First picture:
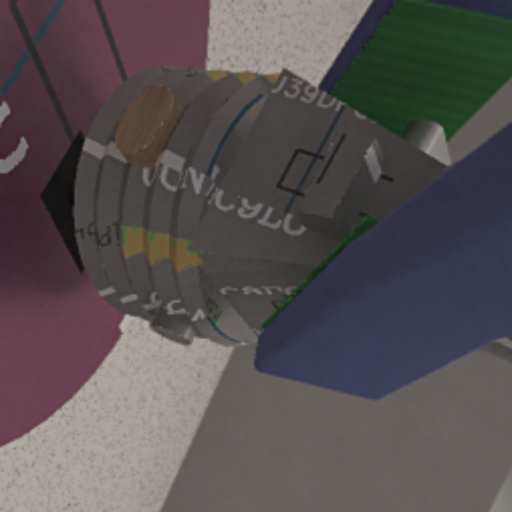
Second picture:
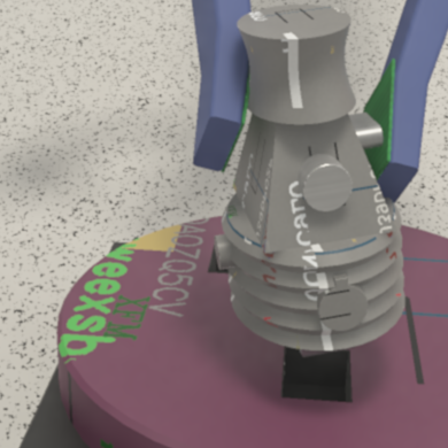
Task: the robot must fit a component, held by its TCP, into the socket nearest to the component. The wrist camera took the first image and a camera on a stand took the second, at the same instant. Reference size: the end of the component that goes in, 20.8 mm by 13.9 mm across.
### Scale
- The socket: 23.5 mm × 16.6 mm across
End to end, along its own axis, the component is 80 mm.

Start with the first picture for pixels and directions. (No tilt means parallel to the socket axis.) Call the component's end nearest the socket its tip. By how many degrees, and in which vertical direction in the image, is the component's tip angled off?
6° up

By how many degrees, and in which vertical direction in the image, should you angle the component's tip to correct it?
6° down

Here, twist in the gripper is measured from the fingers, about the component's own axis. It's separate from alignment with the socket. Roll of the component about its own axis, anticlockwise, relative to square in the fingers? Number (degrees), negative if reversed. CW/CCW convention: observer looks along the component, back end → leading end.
+8

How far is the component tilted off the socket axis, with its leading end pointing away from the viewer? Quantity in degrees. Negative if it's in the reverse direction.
+5

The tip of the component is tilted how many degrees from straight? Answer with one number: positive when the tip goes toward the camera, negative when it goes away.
-5°

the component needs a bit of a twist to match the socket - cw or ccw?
cw

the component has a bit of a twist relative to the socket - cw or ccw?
ccw

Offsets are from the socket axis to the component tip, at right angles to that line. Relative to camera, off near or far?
Near

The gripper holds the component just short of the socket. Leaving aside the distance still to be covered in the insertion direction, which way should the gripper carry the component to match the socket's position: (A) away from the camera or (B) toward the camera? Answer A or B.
A
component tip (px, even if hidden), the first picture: [112, 193]
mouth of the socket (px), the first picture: [80, 204]
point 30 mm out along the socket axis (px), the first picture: [214, 215]
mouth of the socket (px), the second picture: [316, 372]
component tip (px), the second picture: [319, 333]
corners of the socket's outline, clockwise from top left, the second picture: [285, 346], [348, 350], [350, 401], [282, 396]
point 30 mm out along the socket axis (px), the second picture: [324, 267]
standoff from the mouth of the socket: 9.2 mm
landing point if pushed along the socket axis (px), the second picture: [316, 364]
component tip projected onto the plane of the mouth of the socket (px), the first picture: [74, 191]
